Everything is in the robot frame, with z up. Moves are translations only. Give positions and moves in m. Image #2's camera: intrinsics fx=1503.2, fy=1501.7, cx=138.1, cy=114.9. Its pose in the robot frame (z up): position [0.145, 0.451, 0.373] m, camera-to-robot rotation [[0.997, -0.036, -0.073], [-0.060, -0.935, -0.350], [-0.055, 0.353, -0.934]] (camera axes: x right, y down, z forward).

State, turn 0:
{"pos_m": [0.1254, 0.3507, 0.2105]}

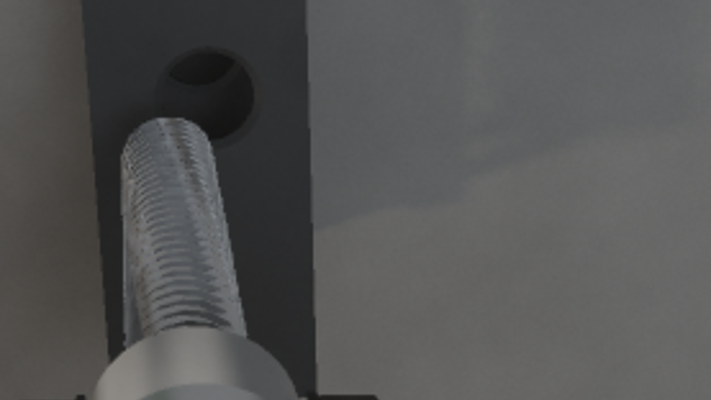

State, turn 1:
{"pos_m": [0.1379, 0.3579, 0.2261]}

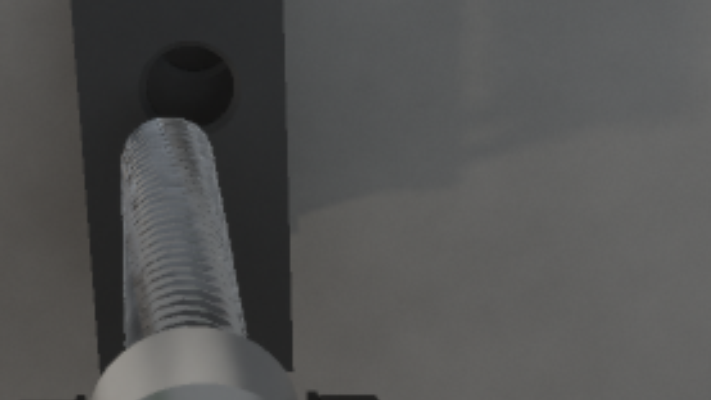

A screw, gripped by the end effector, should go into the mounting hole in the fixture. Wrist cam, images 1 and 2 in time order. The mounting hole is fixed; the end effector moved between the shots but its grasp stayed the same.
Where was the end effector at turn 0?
[0.1254, 0.3507, 0.2105]
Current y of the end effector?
0.3579 m
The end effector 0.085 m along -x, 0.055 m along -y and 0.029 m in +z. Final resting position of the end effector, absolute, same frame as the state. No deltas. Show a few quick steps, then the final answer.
Now at [0.1379, 0.3579, 0.2261]
Move by [-0.0850, -0.0550, 0.0290]
x: 0.1379 - 0.0850 = 0.0529
y: 0.3579 - 0.0550 = 0.3029
z: 0.2261 + 0.0290 = 0.2551
So: [0.0529, 0.3029, 0.2551]
